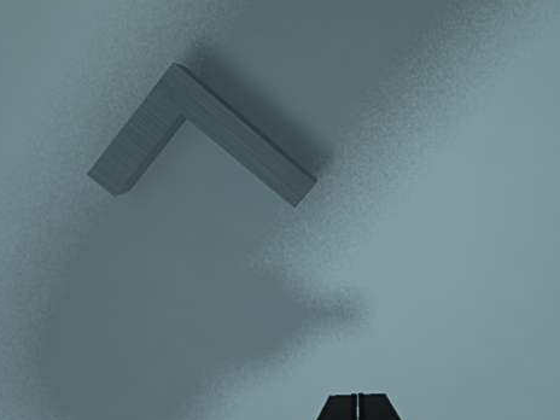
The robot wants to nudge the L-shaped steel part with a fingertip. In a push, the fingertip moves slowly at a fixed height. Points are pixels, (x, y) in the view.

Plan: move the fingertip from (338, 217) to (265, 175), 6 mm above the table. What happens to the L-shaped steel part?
It slides along with almost no turn.
